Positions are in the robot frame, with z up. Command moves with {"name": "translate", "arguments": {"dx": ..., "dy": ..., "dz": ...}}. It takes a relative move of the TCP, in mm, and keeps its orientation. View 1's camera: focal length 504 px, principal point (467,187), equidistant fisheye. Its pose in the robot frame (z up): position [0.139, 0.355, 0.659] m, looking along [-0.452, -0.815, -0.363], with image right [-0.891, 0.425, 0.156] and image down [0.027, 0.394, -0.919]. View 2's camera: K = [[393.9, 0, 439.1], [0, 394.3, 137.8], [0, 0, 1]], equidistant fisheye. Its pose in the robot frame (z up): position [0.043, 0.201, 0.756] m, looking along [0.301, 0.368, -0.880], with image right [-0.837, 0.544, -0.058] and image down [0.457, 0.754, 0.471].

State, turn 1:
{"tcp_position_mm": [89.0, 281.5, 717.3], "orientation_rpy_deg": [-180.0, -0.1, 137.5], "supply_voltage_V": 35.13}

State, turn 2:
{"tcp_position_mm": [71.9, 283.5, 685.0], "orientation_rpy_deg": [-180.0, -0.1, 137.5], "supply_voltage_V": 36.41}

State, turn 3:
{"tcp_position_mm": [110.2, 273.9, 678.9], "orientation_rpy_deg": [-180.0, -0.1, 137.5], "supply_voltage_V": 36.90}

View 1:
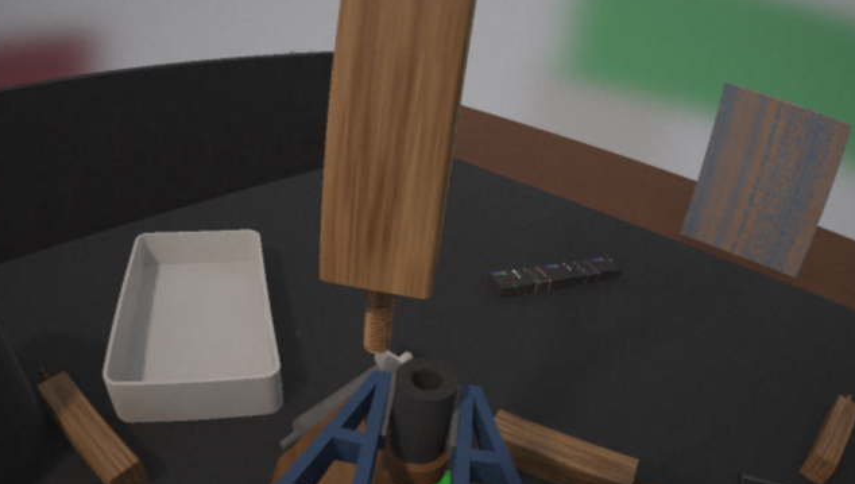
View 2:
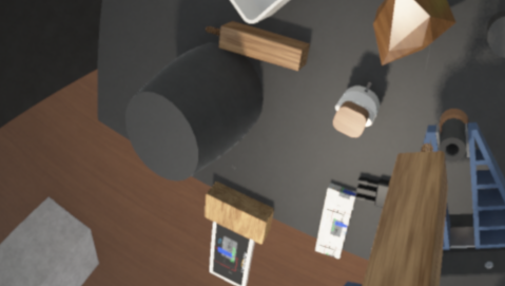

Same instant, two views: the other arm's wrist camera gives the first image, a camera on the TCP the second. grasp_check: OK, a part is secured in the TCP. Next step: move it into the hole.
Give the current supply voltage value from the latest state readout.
36.90 V
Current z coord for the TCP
678.9 mm
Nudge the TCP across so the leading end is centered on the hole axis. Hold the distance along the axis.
{"name": "translate", "arguments": {"dx": -9.0, "dy": 9.0, "dz": 0.0}}
